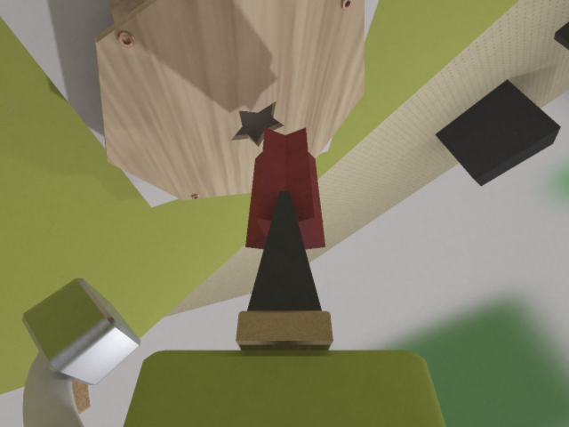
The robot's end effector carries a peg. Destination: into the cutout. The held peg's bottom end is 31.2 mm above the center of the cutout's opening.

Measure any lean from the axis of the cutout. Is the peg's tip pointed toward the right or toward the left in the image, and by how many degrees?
Toward the right, 18°

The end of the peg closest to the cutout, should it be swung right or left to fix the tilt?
It should be swung left.

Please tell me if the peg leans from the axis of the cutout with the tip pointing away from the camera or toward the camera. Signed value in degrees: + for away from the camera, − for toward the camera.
+23

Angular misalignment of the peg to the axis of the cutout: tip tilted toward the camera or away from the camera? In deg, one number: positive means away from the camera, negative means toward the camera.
+23

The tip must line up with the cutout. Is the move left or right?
left

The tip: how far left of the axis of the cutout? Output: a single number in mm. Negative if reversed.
-8.2

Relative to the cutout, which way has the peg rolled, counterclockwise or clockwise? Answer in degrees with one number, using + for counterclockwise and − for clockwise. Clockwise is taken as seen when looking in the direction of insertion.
+2

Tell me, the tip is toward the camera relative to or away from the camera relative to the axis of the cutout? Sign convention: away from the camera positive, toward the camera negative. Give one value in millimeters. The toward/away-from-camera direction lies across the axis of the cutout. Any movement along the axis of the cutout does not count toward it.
-3.5

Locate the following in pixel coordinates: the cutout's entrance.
(258, 126)

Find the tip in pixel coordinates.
(285, 150)

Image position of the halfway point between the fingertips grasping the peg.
(284, 219)

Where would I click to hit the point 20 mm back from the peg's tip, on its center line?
(285, 171)

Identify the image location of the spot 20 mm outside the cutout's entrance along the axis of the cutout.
(269, 146)

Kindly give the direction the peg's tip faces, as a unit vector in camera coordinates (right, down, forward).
[0.00, -0.77, 0.64]

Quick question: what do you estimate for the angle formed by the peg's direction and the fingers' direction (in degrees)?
0

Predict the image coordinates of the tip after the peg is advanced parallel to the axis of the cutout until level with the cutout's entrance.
(266, 117)

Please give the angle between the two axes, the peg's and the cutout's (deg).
28
